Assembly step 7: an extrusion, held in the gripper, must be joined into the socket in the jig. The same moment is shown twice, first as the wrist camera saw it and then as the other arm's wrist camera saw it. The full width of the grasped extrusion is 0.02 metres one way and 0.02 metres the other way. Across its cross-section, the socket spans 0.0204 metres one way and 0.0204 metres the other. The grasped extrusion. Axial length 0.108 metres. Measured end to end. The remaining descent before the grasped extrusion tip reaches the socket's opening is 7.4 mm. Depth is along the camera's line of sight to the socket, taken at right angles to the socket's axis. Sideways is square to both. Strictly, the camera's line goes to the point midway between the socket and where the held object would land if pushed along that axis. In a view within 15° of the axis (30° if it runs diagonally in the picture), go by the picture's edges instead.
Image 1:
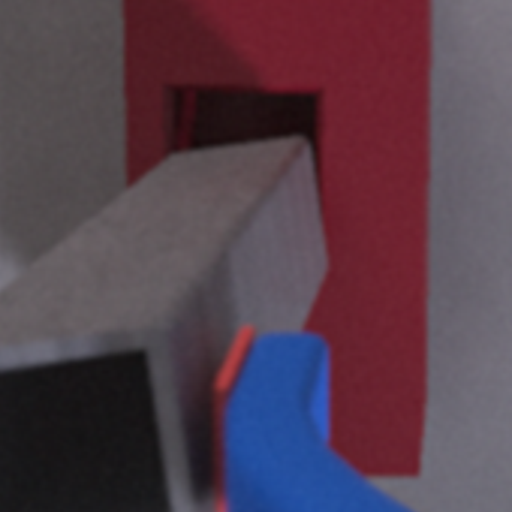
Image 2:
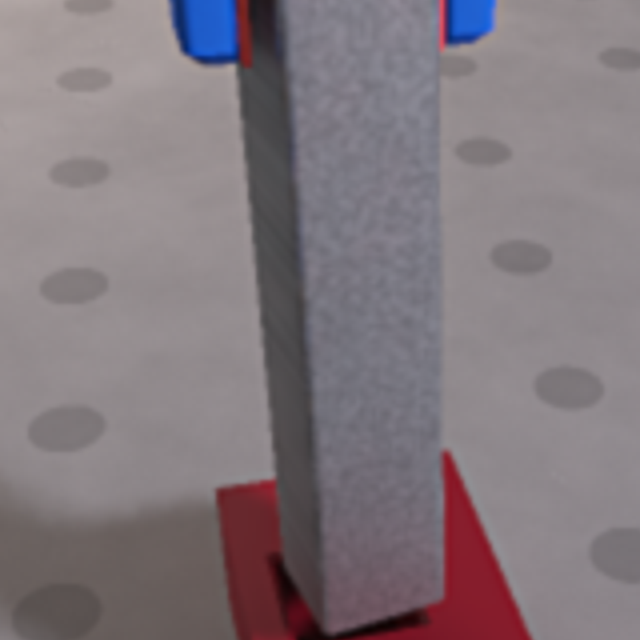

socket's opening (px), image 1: (243,162)
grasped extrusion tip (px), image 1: (247,214)
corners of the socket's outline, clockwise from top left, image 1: (170,91), (315,94), (314,230), (172,229)
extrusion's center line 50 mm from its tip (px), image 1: (185,296)
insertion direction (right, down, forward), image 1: [-0.08, -0.17, 0.98]
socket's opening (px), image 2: (346,588)
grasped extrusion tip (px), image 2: (362,579)
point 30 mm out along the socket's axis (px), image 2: (340,447)
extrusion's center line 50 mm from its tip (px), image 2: (347,297)
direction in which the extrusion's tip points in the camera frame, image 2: [-0.03, 0.79, 0.61]
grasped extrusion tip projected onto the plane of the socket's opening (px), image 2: (363,611)
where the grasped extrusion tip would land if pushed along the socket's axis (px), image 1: (254,201)
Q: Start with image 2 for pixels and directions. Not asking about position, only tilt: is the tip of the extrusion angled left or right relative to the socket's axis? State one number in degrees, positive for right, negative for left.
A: 1
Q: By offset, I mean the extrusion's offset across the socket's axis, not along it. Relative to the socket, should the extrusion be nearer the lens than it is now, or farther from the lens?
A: Farther
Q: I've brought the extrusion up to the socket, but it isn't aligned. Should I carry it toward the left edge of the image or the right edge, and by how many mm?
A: The left edge, 2.7 mm
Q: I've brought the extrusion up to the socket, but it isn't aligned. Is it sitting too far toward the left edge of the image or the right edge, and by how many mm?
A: The right edge, 2.7 mm
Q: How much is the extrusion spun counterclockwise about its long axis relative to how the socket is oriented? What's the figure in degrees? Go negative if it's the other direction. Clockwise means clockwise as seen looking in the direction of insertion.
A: 9
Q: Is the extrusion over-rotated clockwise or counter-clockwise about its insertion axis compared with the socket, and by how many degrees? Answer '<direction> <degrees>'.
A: counter-clockwise 9
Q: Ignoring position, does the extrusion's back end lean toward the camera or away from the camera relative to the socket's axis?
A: away
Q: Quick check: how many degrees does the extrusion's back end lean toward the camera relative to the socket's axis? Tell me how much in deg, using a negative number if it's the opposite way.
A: -5
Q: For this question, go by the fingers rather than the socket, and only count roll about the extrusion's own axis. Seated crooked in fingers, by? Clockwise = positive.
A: -9°
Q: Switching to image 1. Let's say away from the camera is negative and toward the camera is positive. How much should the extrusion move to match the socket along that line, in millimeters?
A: +4.4 mm
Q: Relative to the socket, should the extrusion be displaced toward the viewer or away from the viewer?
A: Toward the viewer
